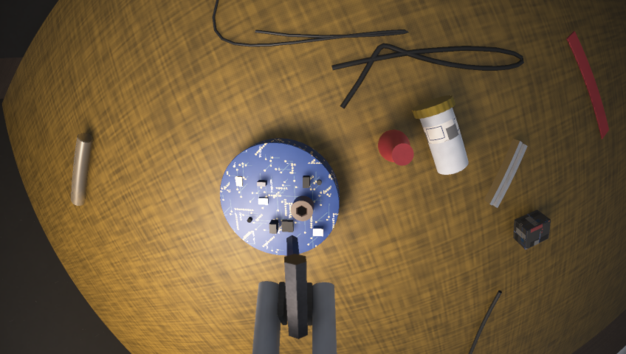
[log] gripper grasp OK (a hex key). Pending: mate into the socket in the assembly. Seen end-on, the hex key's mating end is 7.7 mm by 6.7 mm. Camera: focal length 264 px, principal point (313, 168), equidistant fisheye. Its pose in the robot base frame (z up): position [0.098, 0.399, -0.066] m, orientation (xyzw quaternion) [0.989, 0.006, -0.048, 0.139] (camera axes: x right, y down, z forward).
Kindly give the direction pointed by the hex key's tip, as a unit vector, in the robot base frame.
[-0.19, -0.14, -0.97]
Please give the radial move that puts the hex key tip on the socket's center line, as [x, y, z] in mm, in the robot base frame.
[0.0, -0.1, 0.0]
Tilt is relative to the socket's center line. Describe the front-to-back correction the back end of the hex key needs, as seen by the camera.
Leaning away from the camera
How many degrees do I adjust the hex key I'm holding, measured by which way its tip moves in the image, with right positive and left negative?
8°
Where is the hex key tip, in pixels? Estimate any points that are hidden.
(292, 240)
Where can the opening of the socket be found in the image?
(301, 211)
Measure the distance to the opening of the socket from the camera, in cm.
20.1 cm
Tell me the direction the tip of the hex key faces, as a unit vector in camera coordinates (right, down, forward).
[-0.10, -0.13, 0.99]
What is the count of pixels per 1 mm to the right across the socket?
1.3
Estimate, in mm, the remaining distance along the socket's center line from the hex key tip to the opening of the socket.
42.9 mm
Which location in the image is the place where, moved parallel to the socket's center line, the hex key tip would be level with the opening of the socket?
(301, 211)
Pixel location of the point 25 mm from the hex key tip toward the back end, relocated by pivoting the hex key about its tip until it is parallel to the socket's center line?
(284, 264)
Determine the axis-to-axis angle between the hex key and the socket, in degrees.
14
